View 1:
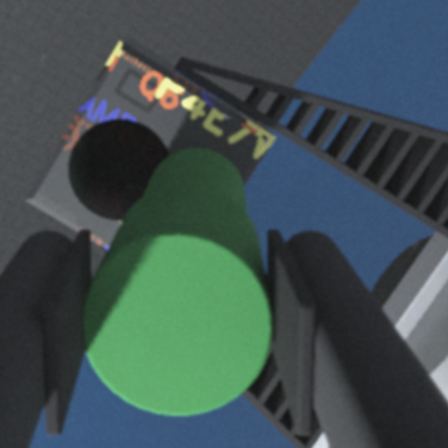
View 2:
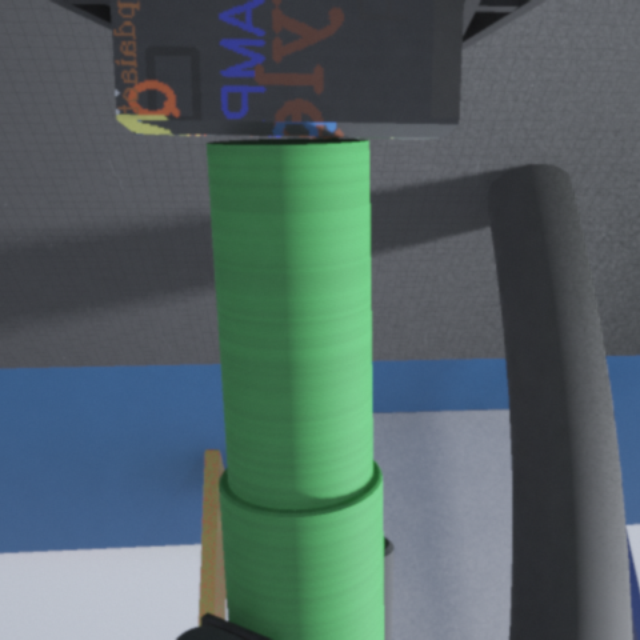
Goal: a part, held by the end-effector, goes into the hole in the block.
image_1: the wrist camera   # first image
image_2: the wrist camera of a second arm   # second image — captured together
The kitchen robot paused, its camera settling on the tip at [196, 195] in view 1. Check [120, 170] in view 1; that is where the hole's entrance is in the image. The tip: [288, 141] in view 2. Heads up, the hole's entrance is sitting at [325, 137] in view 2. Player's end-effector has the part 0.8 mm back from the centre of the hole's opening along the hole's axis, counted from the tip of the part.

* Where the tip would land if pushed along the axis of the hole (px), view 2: [288, 136]
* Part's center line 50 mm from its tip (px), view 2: [299, 419]
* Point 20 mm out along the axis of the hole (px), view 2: [325, 240]
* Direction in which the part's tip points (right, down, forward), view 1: [0.05, -0.17, 0.98]
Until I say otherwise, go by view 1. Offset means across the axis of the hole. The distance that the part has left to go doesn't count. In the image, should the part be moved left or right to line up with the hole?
Left
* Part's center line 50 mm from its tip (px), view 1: [189, 241]
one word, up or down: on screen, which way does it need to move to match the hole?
up
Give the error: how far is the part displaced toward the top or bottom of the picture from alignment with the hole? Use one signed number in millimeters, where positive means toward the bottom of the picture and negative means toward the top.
+7.1 mm
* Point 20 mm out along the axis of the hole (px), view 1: [114, 183]
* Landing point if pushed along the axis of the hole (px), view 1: [196, 195]
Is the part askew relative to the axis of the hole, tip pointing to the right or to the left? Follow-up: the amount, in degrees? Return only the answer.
Right, 3°
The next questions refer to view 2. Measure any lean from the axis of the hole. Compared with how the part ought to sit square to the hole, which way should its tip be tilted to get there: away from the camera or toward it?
Away from the camera
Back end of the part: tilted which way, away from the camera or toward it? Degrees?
Away from the camera, 2°
